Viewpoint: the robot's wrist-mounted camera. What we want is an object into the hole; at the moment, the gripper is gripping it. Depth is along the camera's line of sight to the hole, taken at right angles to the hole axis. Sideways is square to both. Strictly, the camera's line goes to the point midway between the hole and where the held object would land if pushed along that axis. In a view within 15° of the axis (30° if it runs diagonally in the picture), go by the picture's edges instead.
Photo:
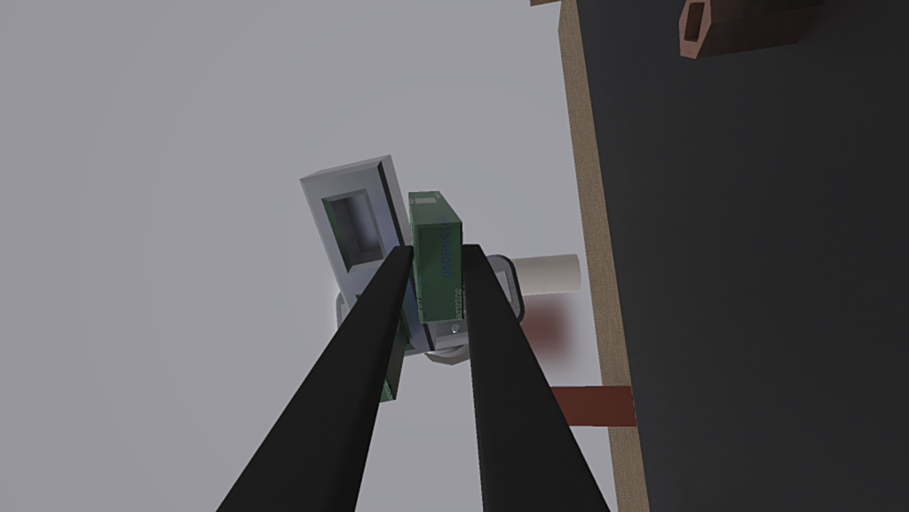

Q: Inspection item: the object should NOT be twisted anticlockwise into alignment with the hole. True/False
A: False
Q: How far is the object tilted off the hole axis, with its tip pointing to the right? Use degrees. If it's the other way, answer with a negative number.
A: -5
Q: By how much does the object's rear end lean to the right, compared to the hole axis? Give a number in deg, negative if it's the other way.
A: 5
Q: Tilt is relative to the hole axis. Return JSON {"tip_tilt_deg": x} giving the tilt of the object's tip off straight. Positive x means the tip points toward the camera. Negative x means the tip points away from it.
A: {"tip_tilt_deg": -6}
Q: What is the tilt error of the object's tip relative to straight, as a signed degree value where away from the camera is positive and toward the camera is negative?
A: +6°
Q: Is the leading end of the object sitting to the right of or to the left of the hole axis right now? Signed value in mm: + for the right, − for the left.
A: 20
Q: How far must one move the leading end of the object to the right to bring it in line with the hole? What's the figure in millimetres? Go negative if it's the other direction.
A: -20
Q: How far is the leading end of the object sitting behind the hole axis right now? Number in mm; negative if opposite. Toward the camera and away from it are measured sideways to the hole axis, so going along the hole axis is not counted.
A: -17
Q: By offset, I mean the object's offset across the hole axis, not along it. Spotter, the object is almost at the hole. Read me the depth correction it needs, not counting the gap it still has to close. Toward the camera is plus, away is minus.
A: -17 mm
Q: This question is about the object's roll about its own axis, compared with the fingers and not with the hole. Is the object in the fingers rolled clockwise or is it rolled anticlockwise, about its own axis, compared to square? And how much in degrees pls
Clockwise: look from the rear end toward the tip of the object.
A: 0°
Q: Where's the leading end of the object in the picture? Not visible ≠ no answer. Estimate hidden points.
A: [425, 225]
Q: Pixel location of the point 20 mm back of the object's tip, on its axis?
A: [430, 240]
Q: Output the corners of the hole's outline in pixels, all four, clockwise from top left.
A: [328, 202], [362, 195], [383, 261], [351, 267]
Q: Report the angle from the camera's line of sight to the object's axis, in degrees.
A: 14°
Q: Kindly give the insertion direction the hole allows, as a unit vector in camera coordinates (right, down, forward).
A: [-0.02, -0.36, 0.93]
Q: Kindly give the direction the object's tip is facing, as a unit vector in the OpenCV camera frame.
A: [-0.15, -0.31, 0.94]
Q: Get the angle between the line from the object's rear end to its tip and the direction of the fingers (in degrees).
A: 8°
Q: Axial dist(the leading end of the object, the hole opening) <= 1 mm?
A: No
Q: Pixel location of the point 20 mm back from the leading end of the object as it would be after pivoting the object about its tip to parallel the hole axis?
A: [421, 244]
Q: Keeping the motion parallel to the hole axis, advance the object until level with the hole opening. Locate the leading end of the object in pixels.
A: [426, 220]
